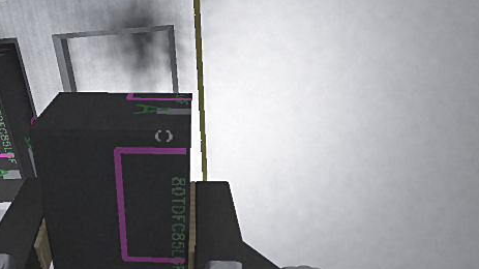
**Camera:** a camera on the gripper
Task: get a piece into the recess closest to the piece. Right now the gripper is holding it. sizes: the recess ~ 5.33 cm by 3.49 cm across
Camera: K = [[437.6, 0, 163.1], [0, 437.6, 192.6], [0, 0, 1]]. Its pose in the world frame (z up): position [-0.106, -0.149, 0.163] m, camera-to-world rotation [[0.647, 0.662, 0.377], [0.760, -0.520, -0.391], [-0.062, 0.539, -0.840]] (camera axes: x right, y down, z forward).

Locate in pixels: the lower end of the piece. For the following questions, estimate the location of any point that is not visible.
[131, 183]
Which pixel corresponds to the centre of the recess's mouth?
[124, 115]
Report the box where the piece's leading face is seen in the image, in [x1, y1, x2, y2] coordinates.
[64, 94, 188, 256]
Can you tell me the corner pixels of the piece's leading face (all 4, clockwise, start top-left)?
[64, 94], [188, 95], [185, 256], [85, 253]
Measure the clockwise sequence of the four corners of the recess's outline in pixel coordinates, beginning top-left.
[58, 40], [167, 31], [179, 179], [89, 183]
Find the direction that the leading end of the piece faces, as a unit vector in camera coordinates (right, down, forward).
[0.06, -0.51, 0.86]
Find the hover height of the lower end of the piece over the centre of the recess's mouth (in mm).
45.0
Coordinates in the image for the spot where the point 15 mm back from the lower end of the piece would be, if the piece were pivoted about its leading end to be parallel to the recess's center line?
[123, 217]
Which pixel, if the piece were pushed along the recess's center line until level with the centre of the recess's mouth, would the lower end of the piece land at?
[147, 115]
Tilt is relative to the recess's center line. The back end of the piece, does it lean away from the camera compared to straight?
No
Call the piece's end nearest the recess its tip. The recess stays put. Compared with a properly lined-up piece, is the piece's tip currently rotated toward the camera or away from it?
The tip is rotated 2° away from the camera.
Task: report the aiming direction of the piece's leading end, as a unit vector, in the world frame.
[0.03, -0.02, -1.00]
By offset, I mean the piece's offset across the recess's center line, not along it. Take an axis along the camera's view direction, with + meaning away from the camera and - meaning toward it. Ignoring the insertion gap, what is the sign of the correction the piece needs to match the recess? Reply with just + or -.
+
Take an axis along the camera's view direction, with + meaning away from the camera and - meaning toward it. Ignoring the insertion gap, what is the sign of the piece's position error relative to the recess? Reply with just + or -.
-
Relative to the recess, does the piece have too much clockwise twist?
Yes.
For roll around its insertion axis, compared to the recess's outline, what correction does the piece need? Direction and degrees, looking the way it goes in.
Counterclockwise 4°
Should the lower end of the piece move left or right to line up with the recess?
left
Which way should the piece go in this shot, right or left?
It should go left.
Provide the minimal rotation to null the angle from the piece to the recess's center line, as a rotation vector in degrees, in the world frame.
[1, 1, 0]
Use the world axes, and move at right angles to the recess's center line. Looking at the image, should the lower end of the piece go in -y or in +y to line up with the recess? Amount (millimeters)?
6.2 mm -y
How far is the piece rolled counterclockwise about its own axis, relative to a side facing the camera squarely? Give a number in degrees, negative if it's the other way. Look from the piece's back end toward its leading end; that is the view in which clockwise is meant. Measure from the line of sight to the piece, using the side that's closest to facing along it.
15
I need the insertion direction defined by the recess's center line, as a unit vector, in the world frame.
[0.00, 0.00, -1.00]
